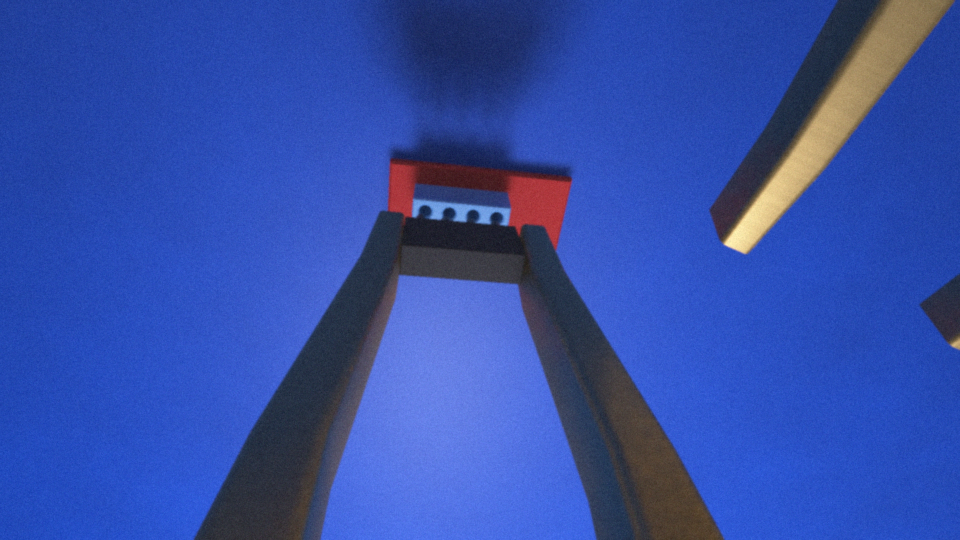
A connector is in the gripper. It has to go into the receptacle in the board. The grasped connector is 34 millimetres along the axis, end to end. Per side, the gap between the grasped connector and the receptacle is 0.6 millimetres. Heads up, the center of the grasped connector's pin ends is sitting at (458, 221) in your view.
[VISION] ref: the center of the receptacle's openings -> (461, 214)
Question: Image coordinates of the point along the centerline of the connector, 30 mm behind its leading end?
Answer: (461, 259)
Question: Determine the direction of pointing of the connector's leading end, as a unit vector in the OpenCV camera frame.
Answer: [-0.07, -0.42, 0.91]
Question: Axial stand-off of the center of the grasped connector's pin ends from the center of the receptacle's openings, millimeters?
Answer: 7 mm
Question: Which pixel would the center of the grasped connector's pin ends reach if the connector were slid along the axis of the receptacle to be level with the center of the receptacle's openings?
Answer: (457, 213)
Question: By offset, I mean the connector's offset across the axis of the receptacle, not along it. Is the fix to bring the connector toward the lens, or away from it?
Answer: Away from the lens, 1 mm.
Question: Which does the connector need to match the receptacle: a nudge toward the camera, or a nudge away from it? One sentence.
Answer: It needs a nudge away from the camera.
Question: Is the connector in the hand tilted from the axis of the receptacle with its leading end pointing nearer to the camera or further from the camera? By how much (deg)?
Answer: Further, 6 degrees
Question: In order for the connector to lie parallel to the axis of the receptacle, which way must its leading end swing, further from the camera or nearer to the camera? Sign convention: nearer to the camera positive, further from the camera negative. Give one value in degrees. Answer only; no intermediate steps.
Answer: 6
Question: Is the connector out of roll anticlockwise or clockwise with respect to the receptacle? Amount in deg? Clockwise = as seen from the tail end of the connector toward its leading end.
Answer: 0 degrees
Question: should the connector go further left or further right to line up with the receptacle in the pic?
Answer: further right
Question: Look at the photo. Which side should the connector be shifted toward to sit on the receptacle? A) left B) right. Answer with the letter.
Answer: B
